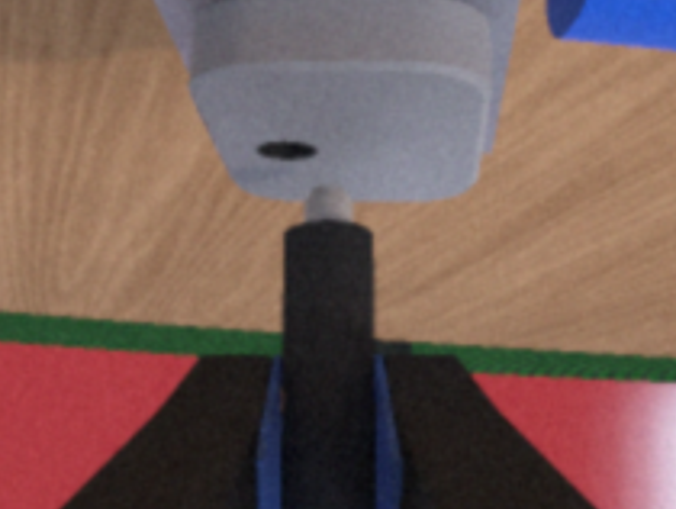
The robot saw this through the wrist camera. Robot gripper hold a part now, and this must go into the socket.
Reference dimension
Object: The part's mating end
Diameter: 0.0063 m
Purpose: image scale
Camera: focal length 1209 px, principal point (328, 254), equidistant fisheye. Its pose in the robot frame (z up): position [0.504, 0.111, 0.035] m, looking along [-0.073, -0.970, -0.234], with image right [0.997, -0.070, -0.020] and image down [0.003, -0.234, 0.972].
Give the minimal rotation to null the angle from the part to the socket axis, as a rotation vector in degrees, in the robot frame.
[6, -2, 0]
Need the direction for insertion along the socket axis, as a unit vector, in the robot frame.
[0.00, 0.00, -1.00]
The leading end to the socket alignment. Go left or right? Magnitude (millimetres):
left, 5.4 mm
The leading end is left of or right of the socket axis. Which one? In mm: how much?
right, 5.4 mm
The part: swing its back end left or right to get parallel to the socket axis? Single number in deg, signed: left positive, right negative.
1
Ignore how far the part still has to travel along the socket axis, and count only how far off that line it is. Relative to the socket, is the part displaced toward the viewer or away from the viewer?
Away from the viewer
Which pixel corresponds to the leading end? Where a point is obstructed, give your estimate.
(328, 191)
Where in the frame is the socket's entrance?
(286, 151)
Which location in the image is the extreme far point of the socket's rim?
(286, 159)
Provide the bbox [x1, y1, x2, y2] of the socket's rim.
[258, 141, 315, 159]
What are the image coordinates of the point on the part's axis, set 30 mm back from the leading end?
(328, 422)
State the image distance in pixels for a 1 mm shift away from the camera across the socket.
2.5
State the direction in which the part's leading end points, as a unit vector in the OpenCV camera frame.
[0.00, -0.94, 0.34]
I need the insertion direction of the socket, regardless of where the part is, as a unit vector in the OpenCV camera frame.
[0.02, -0.97, 0.23]
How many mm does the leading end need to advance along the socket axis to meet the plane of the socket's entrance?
3.8 mm
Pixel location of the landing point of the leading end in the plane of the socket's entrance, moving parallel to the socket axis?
(329, 162)
